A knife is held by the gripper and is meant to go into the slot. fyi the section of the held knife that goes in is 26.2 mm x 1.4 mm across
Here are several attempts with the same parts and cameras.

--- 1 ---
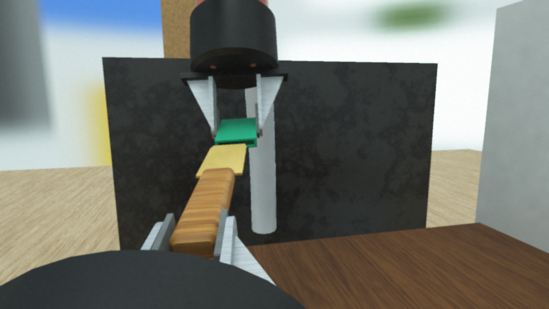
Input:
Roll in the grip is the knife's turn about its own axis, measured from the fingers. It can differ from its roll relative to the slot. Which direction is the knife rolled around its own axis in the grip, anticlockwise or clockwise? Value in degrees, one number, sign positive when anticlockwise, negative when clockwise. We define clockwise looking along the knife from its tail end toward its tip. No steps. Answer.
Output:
0
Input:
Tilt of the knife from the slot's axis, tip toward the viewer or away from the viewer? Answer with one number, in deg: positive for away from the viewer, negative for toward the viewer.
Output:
4
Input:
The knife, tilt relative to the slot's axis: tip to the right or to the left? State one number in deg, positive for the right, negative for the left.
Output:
2
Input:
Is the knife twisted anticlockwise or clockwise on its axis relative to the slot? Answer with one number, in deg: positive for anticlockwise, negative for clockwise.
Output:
0
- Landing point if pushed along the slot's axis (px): [230, 140]
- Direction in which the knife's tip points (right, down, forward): [-0.04, -0.30, 0.95]

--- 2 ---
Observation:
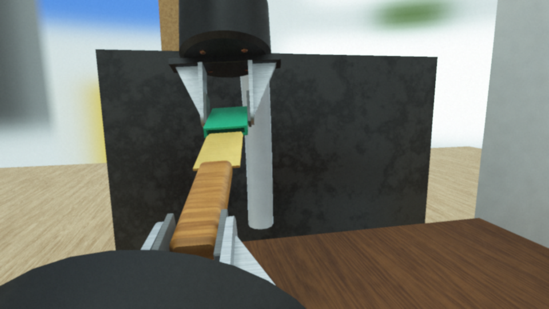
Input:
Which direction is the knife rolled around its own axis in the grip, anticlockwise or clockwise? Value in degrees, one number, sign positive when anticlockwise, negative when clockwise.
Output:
0
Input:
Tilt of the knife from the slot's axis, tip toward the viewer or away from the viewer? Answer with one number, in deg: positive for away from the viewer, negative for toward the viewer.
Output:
0
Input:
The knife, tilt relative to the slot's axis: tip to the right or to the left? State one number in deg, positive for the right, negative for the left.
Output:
0
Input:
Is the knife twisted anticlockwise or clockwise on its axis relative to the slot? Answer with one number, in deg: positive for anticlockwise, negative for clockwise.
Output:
0
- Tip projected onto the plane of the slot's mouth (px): [226, 131]
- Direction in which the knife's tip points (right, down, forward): [-0.06, -0.37, 0.93]

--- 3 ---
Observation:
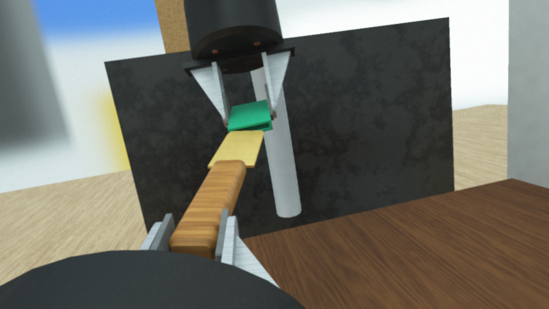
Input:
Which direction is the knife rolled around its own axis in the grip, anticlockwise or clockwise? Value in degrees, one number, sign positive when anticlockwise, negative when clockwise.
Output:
0
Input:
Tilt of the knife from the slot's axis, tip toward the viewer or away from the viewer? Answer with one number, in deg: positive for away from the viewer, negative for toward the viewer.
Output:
1
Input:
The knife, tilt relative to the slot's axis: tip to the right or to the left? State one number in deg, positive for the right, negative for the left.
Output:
8
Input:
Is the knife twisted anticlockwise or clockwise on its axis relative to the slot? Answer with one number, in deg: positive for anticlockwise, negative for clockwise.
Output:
-8
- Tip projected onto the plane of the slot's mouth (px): [247, 130]
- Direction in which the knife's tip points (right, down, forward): [0.07, -0.38, 0.92]

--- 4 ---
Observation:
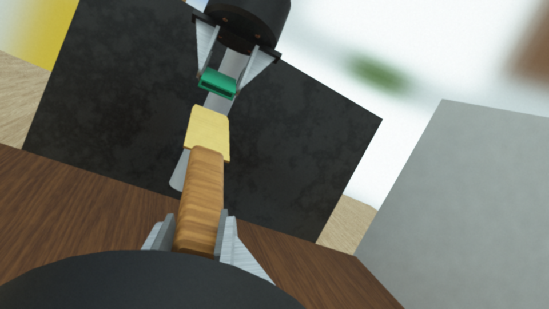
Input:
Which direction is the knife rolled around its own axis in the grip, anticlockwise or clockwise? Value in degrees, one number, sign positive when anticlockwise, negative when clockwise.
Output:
-29
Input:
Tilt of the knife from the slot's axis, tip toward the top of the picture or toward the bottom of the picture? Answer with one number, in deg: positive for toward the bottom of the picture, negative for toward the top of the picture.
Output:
-6
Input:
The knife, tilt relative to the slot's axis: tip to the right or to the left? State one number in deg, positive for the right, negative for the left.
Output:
-2
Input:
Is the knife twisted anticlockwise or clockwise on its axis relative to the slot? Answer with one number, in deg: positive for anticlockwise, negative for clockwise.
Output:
0
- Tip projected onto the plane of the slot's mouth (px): [217, 90]
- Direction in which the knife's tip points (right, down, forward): [-0.13, -0.50, 0.86]

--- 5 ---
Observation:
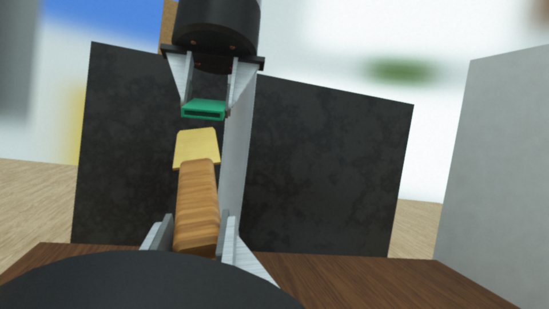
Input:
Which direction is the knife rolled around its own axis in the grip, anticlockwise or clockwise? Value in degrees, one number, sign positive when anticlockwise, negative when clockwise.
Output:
-1
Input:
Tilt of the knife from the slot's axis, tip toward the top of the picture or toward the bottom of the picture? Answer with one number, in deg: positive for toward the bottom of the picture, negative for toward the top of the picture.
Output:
-7
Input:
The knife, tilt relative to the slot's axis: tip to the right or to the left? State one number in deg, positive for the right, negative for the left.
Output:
-9
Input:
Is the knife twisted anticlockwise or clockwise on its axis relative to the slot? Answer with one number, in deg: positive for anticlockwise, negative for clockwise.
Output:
10
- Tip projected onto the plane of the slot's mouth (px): [201, 122]
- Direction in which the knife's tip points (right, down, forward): [-0.22, -0.39, 0.89]
